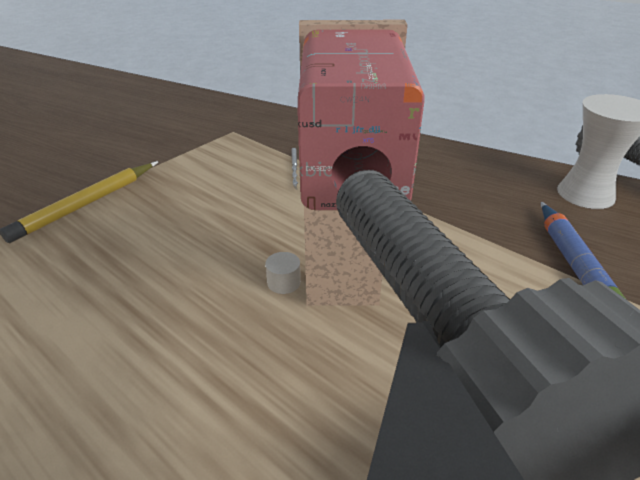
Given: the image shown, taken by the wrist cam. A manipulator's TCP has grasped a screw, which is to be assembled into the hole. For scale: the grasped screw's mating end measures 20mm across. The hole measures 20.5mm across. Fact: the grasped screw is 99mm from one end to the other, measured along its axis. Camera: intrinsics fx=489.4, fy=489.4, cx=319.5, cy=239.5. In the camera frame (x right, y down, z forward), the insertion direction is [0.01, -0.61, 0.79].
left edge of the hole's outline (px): (331, 177)
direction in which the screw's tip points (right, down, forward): [-0.30, -0.50, 0.81]

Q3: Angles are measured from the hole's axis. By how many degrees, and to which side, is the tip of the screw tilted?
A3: 18° to the left
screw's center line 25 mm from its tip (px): (394, 233)
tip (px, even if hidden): (362, 196)
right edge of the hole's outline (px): (391, 169)
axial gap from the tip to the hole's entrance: 7.9 mm

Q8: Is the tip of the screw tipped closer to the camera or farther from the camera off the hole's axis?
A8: farther

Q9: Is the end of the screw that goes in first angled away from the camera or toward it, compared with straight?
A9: away

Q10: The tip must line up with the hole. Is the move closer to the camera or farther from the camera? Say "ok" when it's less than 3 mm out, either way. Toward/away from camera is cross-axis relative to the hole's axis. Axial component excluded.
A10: closer
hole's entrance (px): (361, 173)
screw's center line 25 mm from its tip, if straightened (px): (368, 243)
